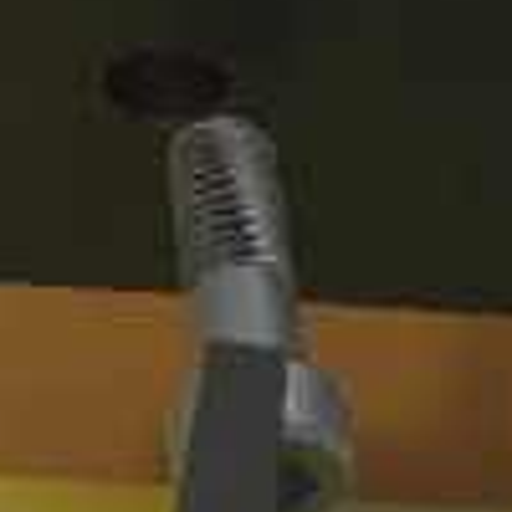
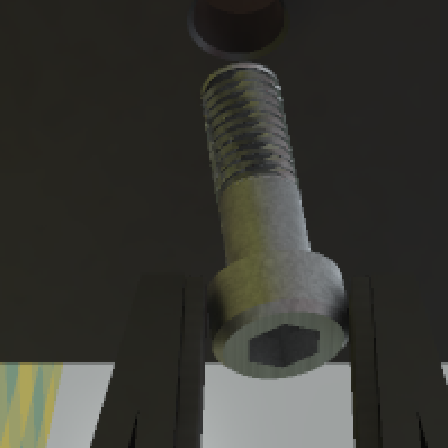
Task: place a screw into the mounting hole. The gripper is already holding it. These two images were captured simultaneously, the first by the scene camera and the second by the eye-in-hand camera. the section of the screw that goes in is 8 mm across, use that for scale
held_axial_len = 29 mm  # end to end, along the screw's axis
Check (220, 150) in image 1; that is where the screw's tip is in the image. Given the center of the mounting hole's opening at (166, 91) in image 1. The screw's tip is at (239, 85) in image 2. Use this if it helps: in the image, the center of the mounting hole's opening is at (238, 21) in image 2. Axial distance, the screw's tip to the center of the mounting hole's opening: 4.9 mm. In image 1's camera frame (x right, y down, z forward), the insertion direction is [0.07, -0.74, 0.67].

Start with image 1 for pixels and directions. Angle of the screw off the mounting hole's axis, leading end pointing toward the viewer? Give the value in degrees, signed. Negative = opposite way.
-8.9

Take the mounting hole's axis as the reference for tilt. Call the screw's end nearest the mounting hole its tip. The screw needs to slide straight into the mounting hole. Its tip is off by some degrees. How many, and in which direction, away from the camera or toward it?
8.9 degrees, away from the camera.

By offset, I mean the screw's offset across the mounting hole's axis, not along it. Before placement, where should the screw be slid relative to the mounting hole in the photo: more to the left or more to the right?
It should be slid more to the left.

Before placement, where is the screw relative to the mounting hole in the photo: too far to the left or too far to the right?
It's too far to the right.

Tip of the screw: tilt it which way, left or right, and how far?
9.1° to the right

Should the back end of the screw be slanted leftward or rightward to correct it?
It should be slanted leftward.

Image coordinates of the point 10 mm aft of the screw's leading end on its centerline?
(235, 258)

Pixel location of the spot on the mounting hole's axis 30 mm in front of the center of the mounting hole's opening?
(136, 462)

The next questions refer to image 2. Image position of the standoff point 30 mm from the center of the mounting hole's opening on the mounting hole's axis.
(231, 243)

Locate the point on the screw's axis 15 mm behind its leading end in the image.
(260, 210)

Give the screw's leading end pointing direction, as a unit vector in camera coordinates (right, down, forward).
[-0.15, -0.68, 0.71]

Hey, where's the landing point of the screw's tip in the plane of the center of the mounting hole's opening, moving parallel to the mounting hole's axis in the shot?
(240, 53)

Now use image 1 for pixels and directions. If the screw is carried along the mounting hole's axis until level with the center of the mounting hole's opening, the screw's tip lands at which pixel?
(224, 94)

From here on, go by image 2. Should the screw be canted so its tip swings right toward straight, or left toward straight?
Right

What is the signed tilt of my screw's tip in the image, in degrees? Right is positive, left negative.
-8.8°
